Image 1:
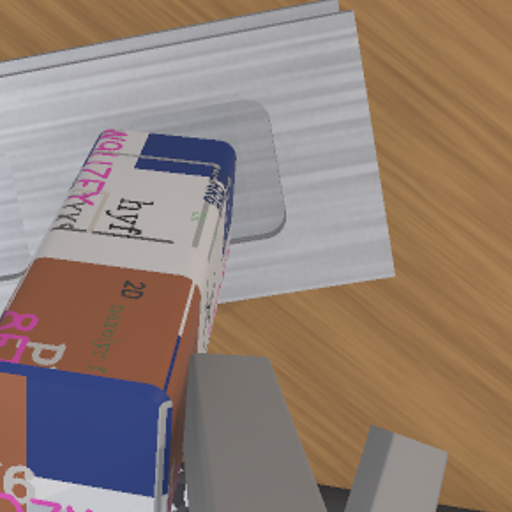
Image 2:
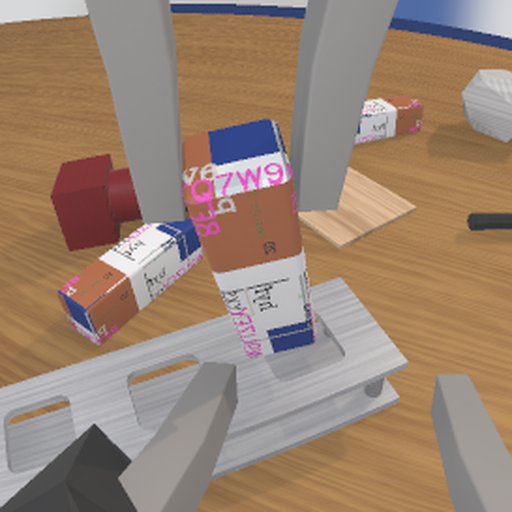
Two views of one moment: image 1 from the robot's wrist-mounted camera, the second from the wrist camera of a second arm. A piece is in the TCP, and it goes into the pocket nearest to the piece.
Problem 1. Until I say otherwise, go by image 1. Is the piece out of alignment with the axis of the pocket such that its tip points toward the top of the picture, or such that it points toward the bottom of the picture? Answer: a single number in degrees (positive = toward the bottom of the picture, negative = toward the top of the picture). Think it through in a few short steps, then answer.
Tip at [164, 195]
50 mm back along its center line: [73, 442]
If it were straight, that would be at [153, 353]
The difference has a component of 99.2 px toward the bottom of the picture
At about 10.87 px/mm, that's 99.2 / 10.87 = 9.1 mm
Its tail end leans asin(9.1 / 50) = 10° that way, so its tip points toward the top of the picture
=> -10
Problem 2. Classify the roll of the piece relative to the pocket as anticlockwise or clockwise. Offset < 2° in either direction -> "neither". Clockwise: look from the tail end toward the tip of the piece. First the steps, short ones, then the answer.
Across its tip, its midline runs from [102, 188] to [226, 202]
Matched to the pocket, that would run from [104, 202] to [225, 188]
So it's rolled about 14° clockwise
=> Clockwise
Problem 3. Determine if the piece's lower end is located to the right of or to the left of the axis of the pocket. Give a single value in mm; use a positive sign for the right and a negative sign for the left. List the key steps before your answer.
Tip at [164, 195], pocket at [205, 178]
Gap along the axis ≈ 9.8 mm
Pushed straight in, it lands at [165, 176]
Its miss has a component of 40.1 px to the left
Scale that way ≈ 7.5 px/mm
Offset = 40.1 / 7.5 = 5.3 mm
=> -5.3
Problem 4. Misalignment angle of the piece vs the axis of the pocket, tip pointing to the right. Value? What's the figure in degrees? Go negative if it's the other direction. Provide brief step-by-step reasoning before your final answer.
Tip at [164, 195]
50 mm back along its center line: [73, 442]
If it were straight, that would be at [153, 353]
The difference has a component of 80.2 px to the left
At about 11.7 px/mm, that's 80.2 / 11.7 = 6.9 mm
Its tail end leans asin(6.9 / 50) = 8° that way, so its tip points to the right
=> 8
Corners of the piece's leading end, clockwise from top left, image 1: [104, 131], [231, 145], [222, 258], [101, 242]
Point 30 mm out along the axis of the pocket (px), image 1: [210, 247]
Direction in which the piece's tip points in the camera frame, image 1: [0.24, -0.37, 0.89]
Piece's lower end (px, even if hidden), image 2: [276, 322]
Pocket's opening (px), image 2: [298, 344]
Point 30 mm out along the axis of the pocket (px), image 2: [296, 254]
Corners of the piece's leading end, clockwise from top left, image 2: [240, 303], [301, 289], [315, 342], [250, 357]
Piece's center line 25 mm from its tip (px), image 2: [259, 259]
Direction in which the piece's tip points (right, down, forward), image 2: [0.07, 0.59, 0.80]
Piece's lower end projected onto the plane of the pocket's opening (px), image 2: [278, 348]
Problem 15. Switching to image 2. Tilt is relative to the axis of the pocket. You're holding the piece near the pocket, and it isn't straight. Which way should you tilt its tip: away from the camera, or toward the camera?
toward
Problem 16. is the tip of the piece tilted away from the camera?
yes
